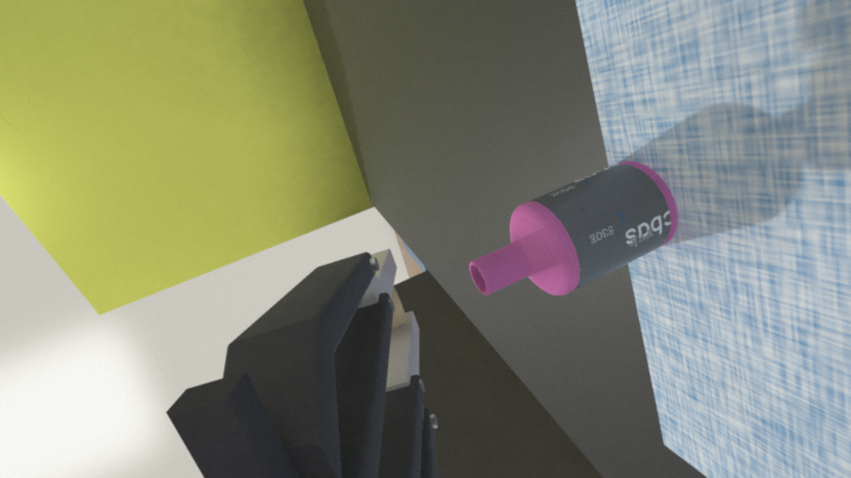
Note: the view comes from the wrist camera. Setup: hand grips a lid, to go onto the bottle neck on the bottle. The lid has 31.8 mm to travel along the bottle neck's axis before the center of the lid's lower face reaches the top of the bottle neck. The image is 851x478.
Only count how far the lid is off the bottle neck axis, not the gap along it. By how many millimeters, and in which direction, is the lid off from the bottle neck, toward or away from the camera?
17.5 mm away from the camera

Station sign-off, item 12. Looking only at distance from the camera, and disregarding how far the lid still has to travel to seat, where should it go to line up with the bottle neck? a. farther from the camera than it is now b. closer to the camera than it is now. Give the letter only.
b

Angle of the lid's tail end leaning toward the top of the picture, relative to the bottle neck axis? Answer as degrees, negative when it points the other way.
1

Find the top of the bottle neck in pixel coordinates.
(478, 278)

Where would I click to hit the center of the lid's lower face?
(396, 299)

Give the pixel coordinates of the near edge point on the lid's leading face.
(399, 297)

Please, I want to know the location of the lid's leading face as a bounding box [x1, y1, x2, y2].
[386, 276, 407, 322]

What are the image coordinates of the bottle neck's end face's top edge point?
(470, 262)

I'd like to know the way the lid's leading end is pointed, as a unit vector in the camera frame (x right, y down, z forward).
[0.90, -0.37, 0.23]

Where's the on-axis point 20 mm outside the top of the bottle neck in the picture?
(434, 299)

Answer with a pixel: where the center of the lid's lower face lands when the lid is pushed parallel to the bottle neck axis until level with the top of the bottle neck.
(461, 270)
